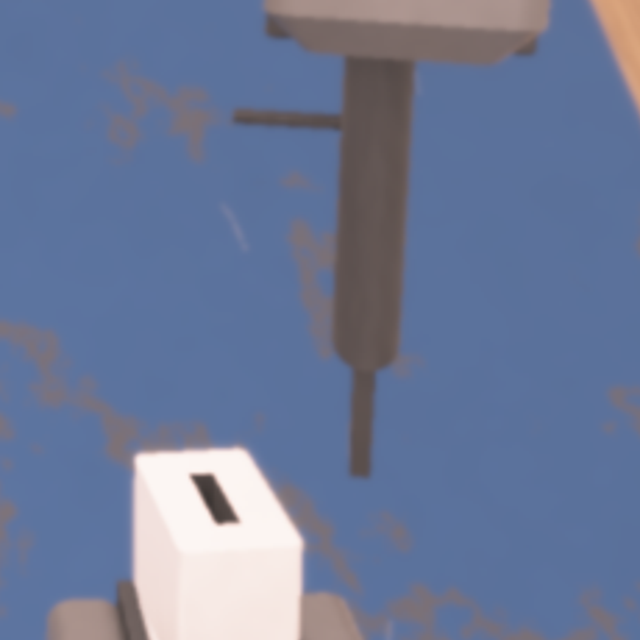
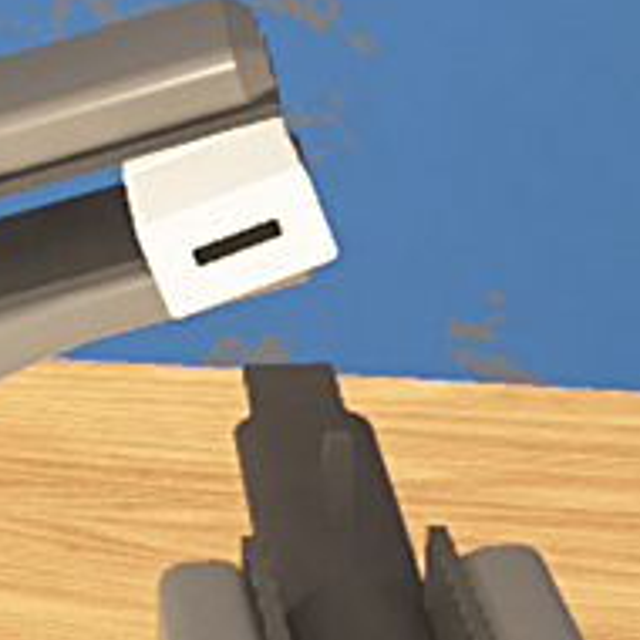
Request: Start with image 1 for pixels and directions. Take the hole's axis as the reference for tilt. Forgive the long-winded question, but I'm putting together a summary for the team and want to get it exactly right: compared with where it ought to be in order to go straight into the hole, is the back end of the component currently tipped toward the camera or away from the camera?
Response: Toward
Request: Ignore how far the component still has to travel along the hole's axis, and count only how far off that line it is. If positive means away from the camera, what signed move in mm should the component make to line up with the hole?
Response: -3 mm
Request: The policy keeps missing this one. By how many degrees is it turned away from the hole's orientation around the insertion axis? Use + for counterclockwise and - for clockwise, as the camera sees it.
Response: -20°
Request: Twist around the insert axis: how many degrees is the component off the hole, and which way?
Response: 20°, clockwise
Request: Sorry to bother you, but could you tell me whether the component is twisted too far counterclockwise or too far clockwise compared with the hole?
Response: Clockwise
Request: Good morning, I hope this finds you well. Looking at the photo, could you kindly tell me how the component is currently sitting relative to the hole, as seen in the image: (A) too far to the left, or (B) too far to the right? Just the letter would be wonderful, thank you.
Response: B
